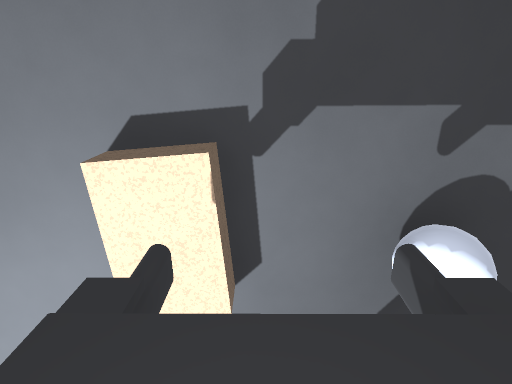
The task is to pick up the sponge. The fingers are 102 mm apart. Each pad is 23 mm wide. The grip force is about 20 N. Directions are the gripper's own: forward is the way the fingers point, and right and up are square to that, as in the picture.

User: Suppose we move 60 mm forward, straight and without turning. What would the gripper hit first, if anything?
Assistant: The sponge
